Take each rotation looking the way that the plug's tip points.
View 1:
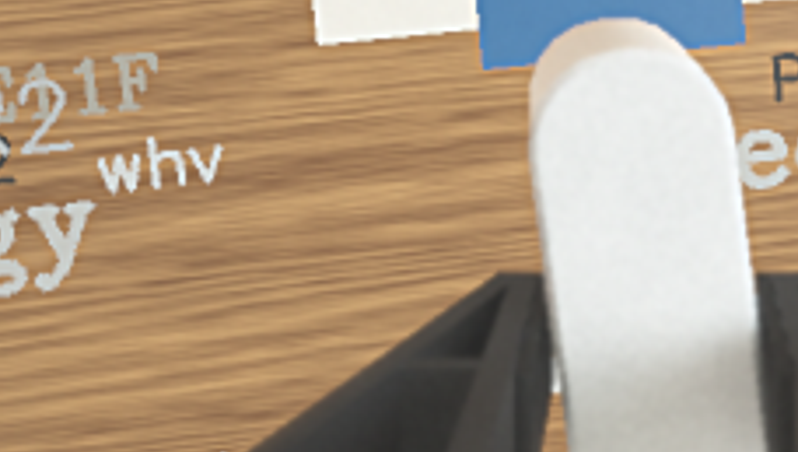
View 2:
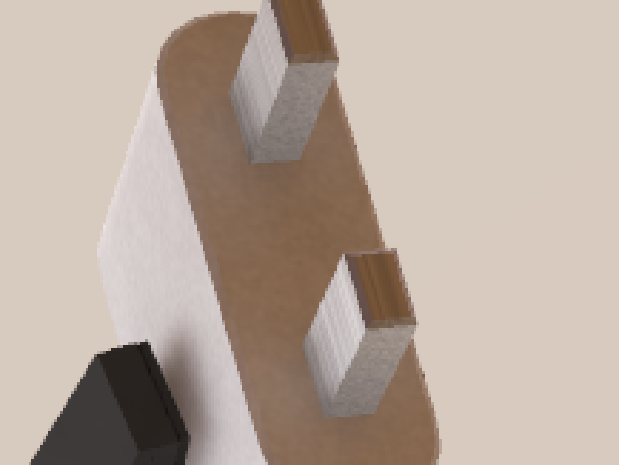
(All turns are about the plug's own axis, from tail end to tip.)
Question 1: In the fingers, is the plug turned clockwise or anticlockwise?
Anticlockwise

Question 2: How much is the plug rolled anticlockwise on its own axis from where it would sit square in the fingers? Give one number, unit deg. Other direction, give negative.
7

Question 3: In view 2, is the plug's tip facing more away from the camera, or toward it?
Toward
